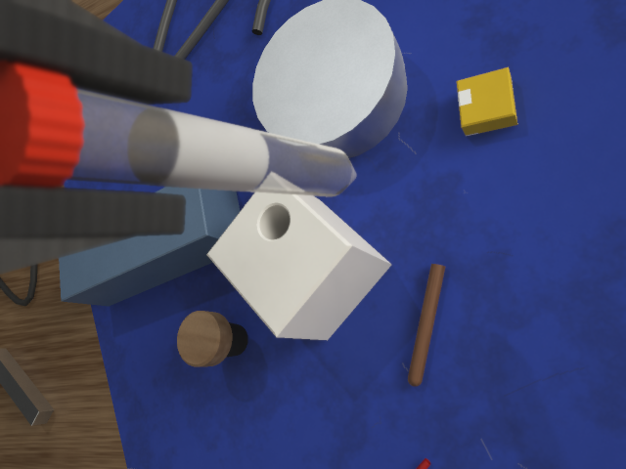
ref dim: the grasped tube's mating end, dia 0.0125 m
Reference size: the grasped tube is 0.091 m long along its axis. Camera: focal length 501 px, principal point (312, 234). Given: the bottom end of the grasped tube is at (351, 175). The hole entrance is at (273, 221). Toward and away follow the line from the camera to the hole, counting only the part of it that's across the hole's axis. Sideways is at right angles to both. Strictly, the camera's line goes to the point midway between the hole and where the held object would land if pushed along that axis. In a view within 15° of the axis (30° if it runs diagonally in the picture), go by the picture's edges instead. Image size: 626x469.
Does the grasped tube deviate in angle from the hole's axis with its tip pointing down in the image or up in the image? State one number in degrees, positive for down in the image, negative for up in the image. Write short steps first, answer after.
Tip at (351, 175)
50 mm back along its center line: (226, 157)
If it were straight, that would be at (246, 93)
The difference has a component of 65.2 px down in the image
At about 5.28 px/mm, that's 65.2 / 5.28 = 12.3 mm
Its rear end leans asin(12.3 / 50) = 14° that way, so its tip points up in the image
Answer: -14
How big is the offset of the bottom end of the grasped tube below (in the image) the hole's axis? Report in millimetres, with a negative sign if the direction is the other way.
-24.7
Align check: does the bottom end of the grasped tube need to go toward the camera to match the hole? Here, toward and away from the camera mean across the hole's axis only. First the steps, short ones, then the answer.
Tip at (351, 175), hole at (273, 221)
Gap along the axis ≈ 30.7 mm
Pushed straight in, it lands at (388, 204)
Its miss has a component of 91.8 px toward the camera
Scale that way ≈ 2.49 px/mm
Offset = 91.8 / 2.49 = 36.9 mm
Answer: No
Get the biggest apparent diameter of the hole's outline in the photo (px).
36
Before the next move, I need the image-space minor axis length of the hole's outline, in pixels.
29
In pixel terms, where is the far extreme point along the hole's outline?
(261, 214)
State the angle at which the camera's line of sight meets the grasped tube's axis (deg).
29
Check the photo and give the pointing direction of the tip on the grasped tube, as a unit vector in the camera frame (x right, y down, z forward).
[0.54, -0.03, 0.84]
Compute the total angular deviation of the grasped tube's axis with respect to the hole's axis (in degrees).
14
